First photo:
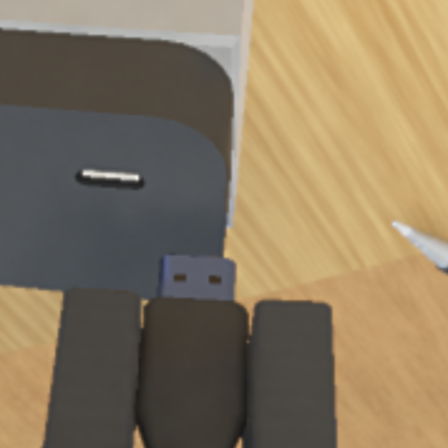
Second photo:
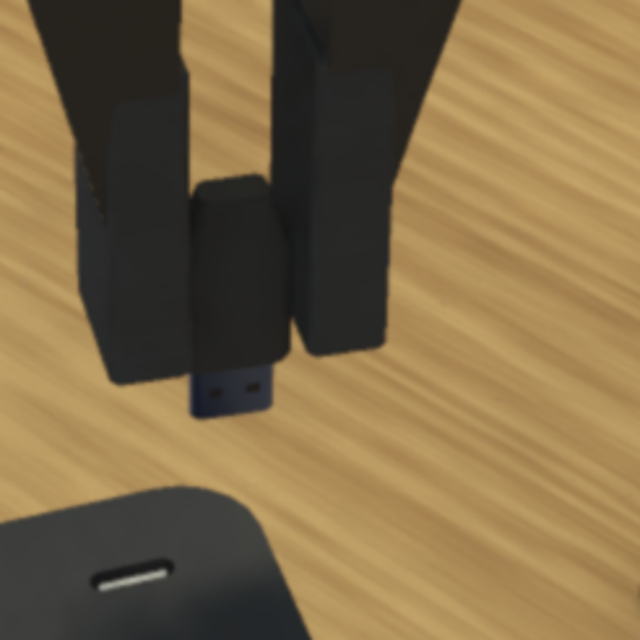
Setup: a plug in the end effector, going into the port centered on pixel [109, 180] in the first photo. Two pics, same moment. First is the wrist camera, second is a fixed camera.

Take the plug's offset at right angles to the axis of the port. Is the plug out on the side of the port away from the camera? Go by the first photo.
No
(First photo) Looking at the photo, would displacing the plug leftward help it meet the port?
Yes
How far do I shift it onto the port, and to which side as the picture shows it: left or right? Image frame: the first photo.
11 mm to the left
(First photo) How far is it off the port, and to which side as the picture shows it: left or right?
11 mm to the right
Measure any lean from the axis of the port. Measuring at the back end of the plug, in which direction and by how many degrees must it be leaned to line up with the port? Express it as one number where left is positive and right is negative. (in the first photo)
+3°
